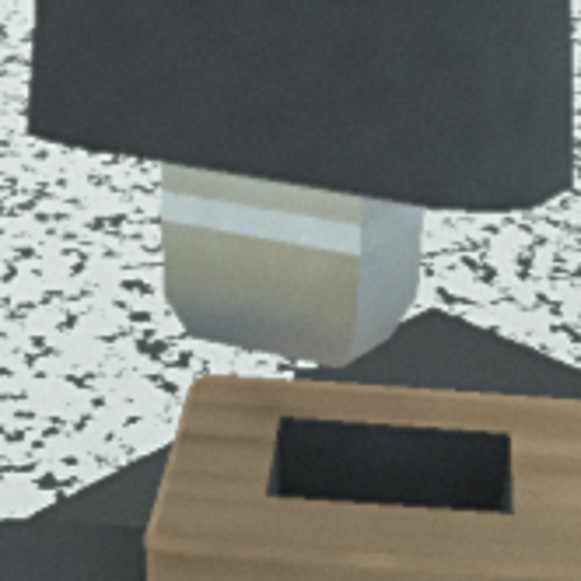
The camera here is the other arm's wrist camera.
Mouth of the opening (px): (392, 463)
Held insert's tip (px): (291, 337)
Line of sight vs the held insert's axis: 73 degrees
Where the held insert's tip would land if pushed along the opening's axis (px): (288, 410)
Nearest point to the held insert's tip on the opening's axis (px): (397, 388)
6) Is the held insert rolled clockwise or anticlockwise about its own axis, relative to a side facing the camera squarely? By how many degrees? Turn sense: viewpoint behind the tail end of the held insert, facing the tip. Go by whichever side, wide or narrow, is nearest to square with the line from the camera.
Clockwise, 26 degrees
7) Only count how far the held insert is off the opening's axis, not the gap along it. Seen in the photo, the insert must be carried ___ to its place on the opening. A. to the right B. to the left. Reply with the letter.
A
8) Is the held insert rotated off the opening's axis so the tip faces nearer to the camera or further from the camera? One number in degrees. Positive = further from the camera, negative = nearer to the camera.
-5
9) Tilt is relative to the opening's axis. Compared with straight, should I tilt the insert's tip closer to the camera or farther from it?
Farther from the camera.
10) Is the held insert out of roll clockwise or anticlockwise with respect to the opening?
Clockwise
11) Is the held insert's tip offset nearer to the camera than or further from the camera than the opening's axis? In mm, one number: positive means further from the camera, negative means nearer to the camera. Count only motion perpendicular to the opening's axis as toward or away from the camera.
4.6
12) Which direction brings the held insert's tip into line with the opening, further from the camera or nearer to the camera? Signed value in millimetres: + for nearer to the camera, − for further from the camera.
4.6
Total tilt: 5 degrees
